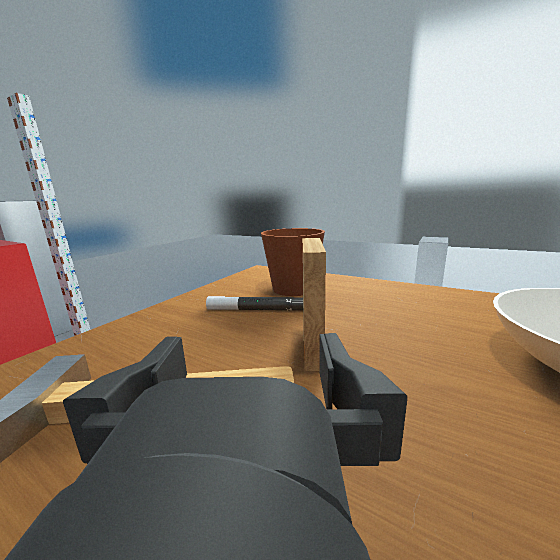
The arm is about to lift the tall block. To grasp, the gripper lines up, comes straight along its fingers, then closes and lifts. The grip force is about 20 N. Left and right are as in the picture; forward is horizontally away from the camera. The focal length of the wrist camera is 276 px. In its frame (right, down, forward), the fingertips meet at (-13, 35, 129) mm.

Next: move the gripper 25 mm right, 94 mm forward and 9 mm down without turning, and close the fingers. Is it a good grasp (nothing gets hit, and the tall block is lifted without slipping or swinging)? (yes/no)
yes

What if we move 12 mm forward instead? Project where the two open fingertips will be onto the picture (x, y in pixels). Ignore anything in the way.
(192, 343) and (316, 340)

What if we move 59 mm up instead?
(165, 228) and (320, 223)

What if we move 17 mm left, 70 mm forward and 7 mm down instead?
(194, 310) and (281, 308)

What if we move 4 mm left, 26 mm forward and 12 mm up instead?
(189, 310) and (304, 307)

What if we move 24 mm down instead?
(191, 398) and (318, 396)

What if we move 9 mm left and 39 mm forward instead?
(191, 320) and (295, 318)
